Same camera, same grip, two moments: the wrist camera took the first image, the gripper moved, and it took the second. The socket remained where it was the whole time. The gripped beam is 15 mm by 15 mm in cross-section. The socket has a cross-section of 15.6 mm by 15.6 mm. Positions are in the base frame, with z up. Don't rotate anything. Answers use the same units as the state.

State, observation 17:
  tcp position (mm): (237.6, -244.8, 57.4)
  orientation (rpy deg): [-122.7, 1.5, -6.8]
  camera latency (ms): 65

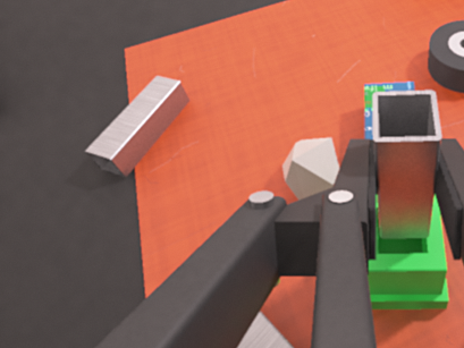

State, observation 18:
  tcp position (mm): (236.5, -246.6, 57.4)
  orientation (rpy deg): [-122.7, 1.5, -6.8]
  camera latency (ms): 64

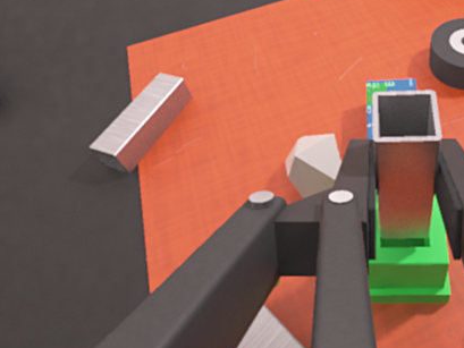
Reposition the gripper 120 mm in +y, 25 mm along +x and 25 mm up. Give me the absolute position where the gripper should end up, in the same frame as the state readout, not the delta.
(261.5, -126.6, 82.4)

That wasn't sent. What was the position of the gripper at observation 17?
(237.6, -244.8, 57.4)

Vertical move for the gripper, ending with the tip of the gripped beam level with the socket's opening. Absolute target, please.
(236.5, -246.6, 51.9)
